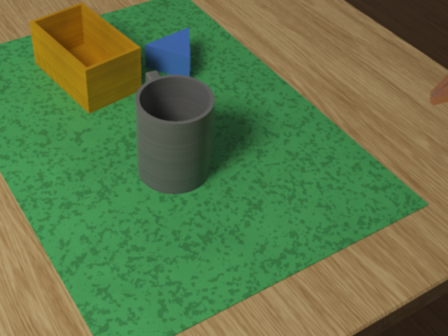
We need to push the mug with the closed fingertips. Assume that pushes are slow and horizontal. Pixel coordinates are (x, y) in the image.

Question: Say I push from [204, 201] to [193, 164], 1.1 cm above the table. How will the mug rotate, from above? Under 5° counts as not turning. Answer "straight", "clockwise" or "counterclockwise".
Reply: counterclockwise
